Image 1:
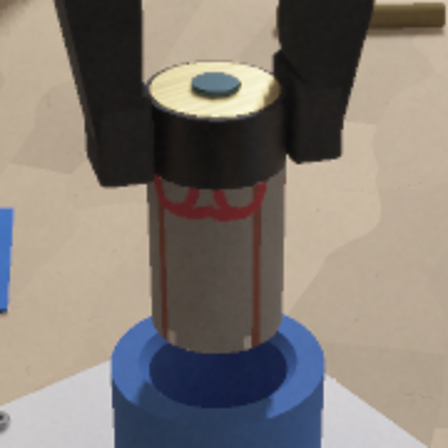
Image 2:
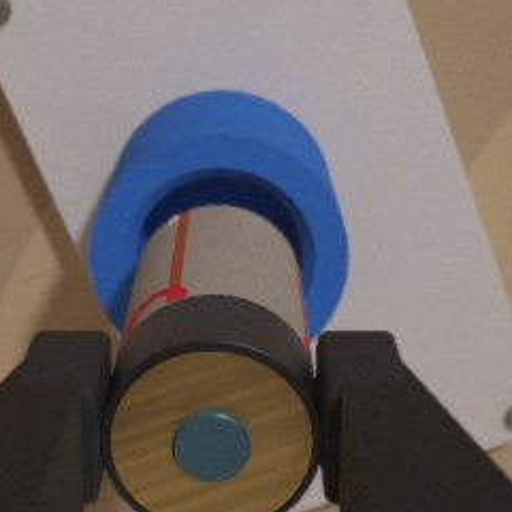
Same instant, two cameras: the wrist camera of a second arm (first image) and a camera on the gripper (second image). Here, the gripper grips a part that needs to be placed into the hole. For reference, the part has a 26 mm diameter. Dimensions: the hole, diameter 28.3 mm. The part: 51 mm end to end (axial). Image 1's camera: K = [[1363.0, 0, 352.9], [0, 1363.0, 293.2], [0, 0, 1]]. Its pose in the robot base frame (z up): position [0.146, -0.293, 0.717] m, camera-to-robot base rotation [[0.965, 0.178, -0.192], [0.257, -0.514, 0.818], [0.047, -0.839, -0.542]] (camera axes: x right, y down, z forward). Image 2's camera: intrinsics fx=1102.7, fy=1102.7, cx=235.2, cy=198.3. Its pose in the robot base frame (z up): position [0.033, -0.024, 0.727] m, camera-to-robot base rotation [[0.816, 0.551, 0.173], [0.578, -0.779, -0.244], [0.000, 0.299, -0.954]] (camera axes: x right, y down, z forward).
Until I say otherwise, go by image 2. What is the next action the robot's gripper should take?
It's lined up and straight, so push it straight in.
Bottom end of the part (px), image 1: [217, 317]
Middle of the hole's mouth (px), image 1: [218, 359]
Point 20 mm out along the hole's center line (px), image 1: [217, 277]
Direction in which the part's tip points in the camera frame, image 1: [-0.05, 0.84, 0.54]
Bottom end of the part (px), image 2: [218, 282]
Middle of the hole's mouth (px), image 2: [219, 260]
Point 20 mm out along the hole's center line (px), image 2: [217, 307]
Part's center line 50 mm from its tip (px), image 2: [211, 443]
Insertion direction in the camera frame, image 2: [0.00, -0.30, 0.95]
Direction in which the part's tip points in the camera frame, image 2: [0.00, -0.30, 0.95]
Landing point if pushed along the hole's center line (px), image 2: [219, 259]
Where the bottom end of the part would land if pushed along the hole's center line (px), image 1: [217, 359]
